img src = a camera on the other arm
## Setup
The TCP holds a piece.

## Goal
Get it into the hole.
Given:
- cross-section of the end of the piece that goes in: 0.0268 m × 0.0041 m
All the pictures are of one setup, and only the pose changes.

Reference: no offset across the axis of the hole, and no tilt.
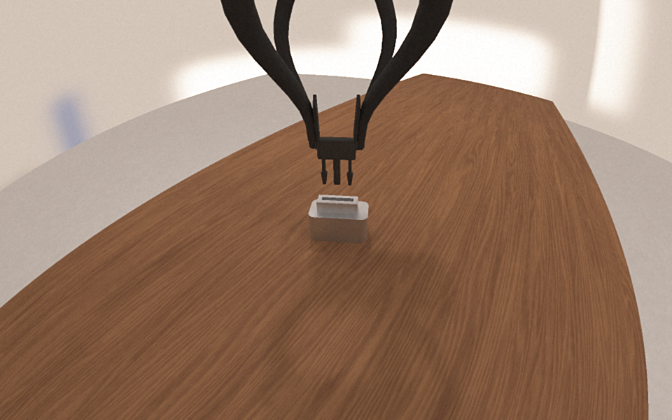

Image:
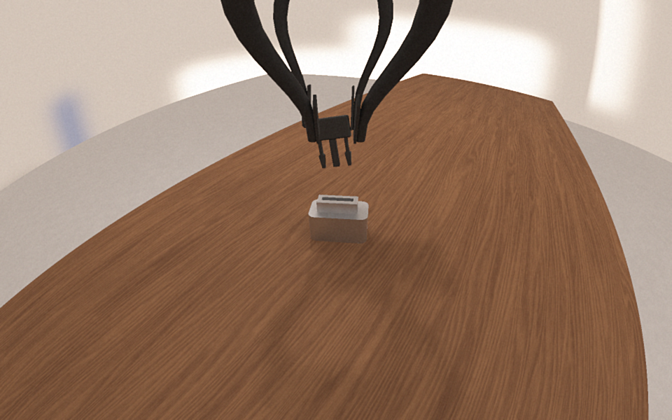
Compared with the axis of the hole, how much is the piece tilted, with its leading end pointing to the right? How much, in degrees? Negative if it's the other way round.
8
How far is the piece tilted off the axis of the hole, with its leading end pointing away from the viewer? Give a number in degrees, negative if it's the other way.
-8
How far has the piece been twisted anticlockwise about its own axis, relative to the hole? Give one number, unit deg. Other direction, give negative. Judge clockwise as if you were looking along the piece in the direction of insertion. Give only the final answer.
0

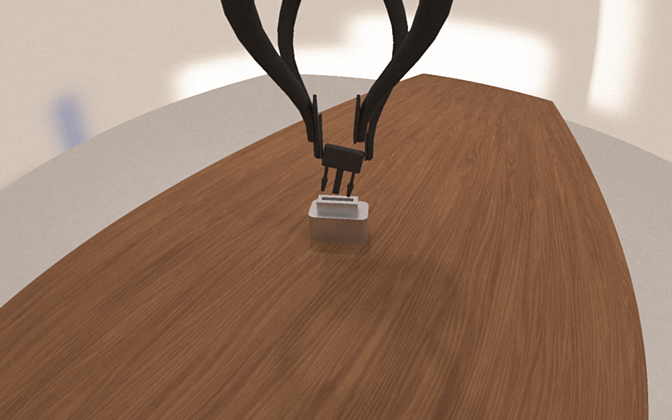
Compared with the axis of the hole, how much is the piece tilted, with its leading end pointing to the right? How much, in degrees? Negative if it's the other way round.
-11
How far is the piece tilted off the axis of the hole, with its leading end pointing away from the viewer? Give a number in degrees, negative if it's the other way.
2
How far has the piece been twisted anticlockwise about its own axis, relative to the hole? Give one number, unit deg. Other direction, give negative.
-1

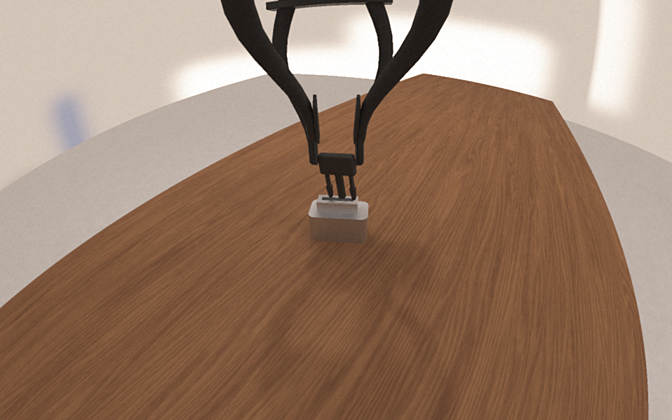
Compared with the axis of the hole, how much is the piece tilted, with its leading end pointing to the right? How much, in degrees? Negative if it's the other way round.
7
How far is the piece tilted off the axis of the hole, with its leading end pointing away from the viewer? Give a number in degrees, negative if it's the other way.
0
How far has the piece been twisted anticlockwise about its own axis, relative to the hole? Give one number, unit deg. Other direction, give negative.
-17

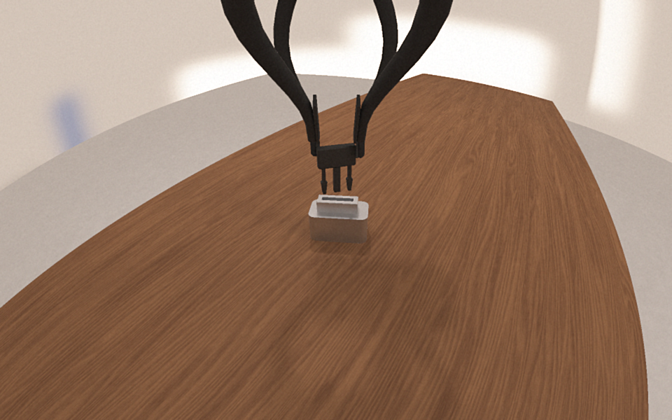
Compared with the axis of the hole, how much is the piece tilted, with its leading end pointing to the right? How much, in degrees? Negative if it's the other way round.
-1
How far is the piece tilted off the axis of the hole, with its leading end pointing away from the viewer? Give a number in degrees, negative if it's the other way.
0
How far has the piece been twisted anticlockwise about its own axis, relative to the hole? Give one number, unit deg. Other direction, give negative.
22
